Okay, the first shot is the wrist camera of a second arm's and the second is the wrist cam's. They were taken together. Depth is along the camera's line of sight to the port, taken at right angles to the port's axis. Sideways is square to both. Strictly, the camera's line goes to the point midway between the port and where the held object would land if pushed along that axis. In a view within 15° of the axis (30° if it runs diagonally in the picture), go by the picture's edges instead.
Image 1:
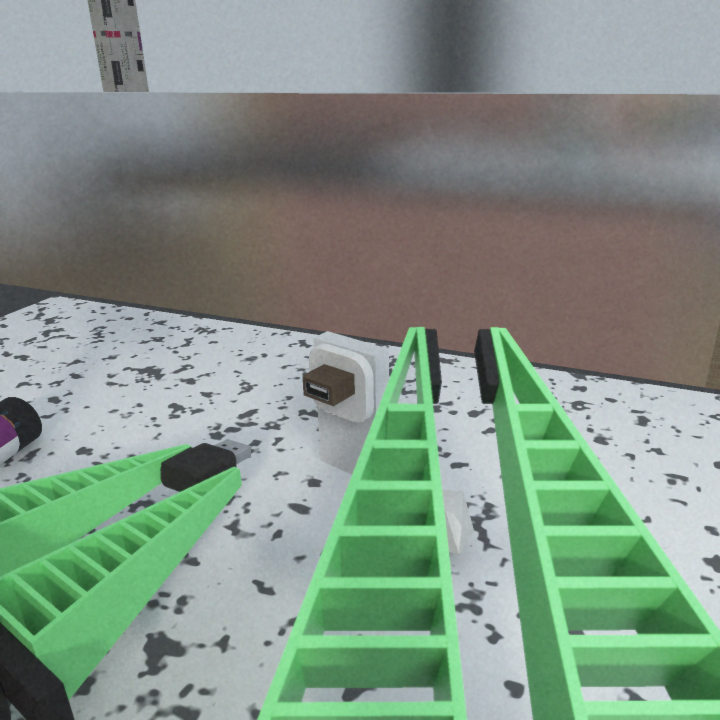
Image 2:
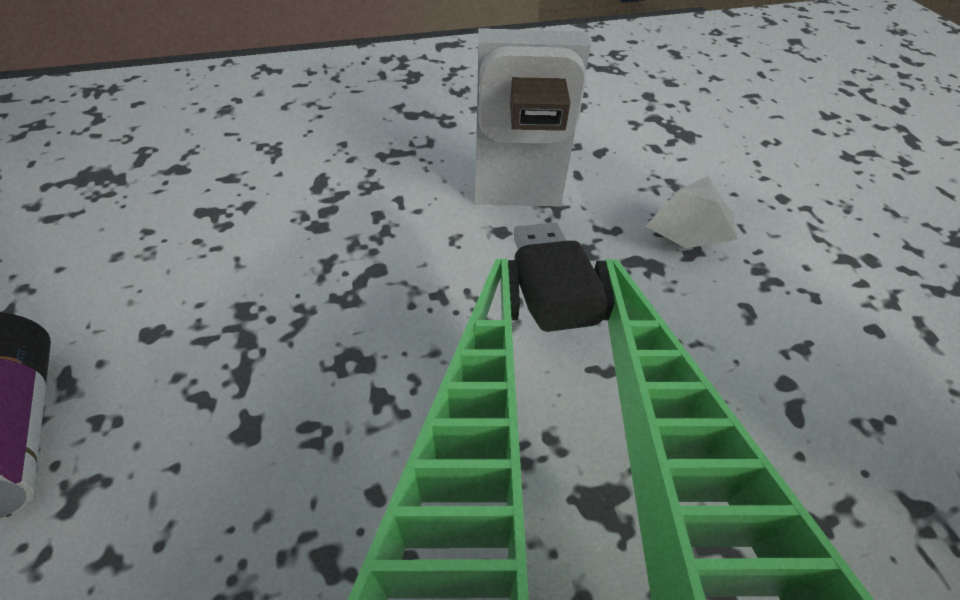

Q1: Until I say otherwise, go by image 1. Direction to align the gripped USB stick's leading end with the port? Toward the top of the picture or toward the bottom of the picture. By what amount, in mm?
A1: Up, 4.6 mm

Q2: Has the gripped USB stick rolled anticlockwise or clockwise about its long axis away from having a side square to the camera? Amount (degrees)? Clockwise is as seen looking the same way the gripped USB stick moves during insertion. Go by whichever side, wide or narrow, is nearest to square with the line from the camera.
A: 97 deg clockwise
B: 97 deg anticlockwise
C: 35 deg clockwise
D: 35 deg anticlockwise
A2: C

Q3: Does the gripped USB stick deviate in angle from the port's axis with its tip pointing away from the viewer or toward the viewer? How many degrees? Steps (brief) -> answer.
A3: If it were straight, the gripped USB stick would be seen about 58° from end-on
It's seen about 44° from end-on
Its back end leans 58 - 44 = 14° toward the viewer, so its tip points away from the viewer
Answer: Away, 14 deg

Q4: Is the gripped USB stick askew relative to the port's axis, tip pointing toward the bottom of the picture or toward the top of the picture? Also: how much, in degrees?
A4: Down, 2 deg

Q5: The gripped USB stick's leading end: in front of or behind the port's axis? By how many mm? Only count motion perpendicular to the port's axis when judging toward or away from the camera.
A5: Behind, 8.0 mm

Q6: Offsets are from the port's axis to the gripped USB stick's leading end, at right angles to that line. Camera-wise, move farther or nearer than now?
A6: Nearer

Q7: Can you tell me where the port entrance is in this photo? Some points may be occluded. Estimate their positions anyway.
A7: [317, 391]

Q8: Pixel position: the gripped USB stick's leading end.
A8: [239, 447]

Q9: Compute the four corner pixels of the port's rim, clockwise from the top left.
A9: [305, 382], [327, 389], [328, 400], [306, 392]

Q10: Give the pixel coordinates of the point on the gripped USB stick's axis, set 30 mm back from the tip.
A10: [184, 475]

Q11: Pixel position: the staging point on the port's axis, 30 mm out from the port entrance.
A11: [265, 419]

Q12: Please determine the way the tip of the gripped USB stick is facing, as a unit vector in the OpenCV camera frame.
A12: [0.47, -0.24, 0.85]

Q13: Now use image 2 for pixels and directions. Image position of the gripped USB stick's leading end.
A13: [535, 230]

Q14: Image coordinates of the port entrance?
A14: [540, 117]

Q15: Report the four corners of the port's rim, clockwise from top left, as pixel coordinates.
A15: [521, 109], [561, 110], [559, 124], [519, 123]

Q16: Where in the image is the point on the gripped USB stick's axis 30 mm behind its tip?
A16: [568, 303]

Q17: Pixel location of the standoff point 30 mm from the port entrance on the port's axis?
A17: [548, 178]

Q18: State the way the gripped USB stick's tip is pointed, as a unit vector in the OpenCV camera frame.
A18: [-0.18, -0.65, 0.74]

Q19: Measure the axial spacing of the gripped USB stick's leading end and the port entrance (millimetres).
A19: 41.8 mm

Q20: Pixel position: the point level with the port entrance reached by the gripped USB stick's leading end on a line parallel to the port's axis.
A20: [526, 140]

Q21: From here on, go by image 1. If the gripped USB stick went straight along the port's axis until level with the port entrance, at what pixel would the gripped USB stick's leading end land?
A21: [311, 406]
